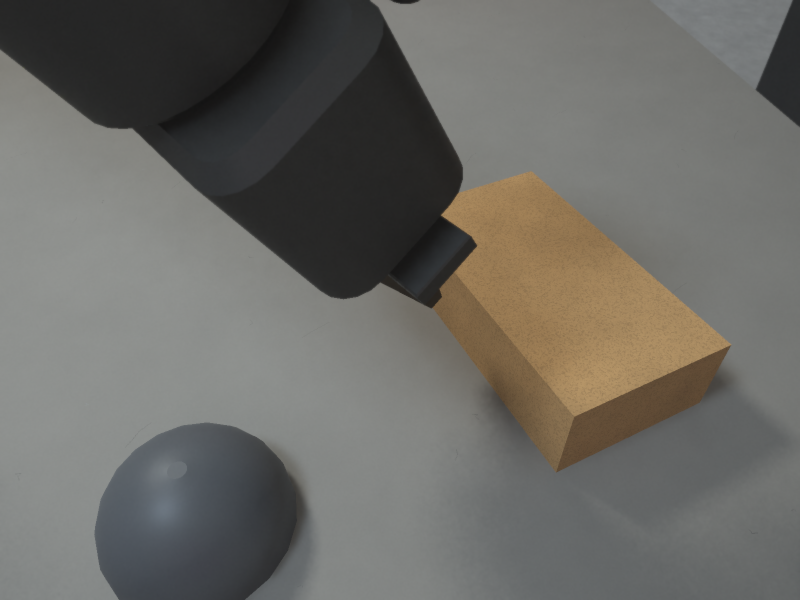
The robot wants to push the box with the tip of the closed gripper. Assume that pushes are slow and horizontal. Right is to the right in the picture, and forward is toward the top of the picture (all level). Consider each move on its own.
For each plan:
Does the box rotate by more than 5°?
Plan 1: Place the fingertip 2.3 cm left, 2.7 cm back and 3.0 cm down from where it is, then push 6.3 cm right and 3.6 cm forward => No.
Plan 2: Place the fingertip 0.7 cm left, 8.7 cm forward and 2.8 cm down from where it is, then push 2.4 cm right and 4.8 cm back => Yes.
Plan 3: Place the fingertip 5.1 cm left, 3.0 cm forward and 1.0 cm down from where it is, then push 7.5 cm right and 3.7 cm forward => Yes.
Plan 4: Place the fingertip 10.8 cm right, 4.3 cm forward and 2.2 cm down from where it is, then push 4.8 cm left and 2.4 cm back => No.
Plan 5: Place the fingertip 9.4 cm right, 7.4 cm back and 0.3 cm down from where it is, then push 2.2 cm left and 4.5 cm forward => No.
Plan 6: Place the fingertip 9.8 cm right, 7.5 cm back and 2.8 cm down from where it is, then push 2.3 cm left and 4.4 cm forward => No.
